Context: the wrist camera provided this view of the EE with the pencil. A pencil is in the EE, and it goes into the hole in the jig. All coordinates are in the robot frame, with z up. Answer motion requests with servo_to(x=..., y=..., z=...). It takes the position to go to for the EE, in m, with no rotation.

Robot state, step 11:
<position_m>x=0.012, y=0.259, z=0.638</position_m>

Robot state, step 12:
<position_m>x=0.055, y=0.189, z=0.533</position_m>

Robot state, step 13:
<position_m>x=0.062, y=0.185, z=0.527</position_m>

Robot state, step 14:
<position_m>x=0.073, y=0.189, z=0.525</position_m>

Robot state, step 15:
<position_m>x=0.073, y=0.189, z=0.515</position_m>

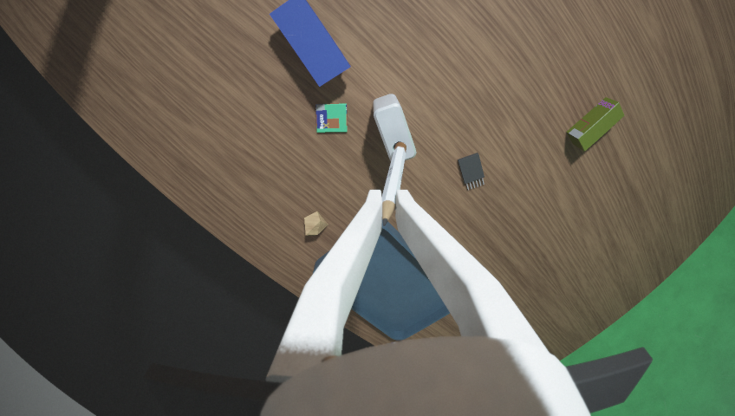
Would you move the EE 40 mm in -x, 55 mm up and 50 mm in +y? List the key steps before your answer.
Now at x=0.073, y=0.189, z=0.515
Move by x=-0.040, y=0.050, z=0.055
x: 0.073 - 0.040 = 0.033
y: 0.189 + 0.050 = 0.239
z: 0.515 + 0.055 = 0.570
So: servo_to(x=0.033, y=0.239, z=0.570)
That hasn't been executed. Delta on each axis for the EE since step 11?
x=0.061, y=-0.070, z=-0.123
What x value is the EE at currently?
0.073 m
